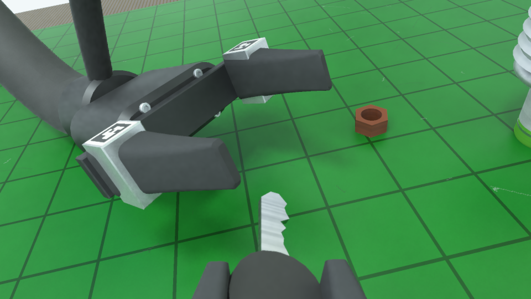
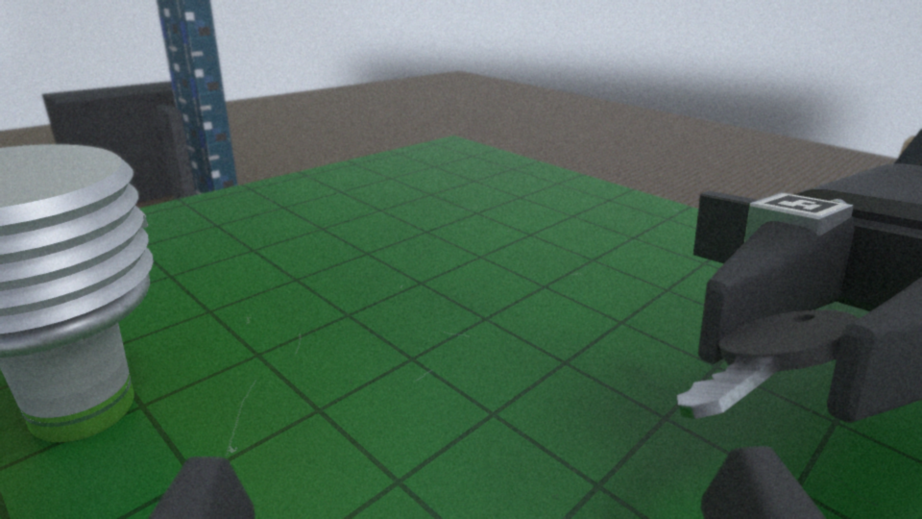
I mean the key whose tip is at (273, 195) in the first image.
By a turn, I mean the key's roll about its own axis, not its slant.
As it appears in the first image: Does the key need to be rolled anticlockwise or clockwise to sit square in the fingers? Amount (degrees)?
anticlockwise, 23°

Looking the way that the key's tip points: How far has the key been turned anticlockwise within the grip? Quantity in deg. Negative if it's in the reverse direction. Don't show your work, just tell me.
-23
